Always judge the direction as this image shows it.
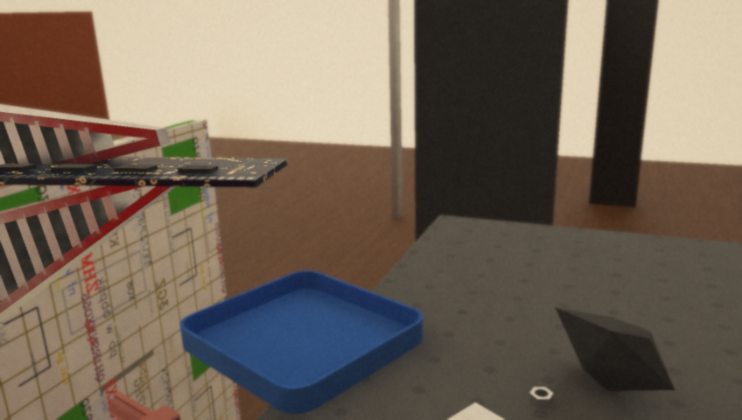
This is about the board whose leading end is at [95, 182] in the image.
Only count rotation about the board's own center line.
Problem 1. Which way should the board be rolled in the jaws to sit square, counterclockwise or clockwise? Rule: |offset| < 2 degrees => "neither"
counterclockwise
